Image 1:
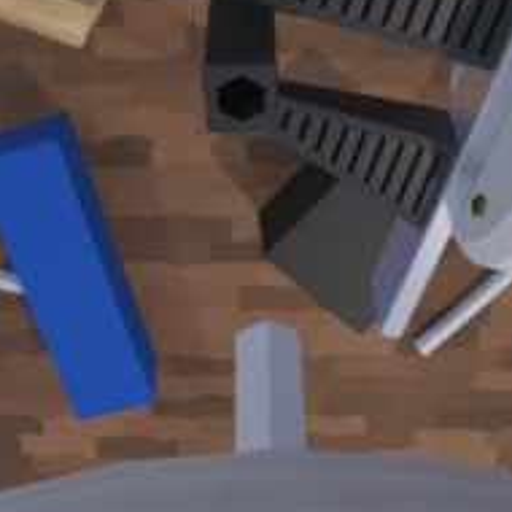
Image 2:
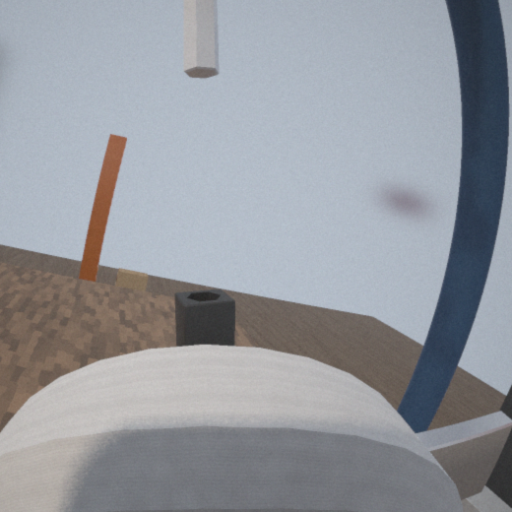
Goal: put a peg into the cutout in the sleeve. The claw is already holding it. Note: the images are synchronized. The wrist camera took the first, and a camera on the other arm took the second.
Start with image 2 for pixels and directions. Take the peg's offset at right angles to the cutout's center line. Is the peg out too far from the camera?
No

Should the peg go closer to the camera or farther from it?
Farther
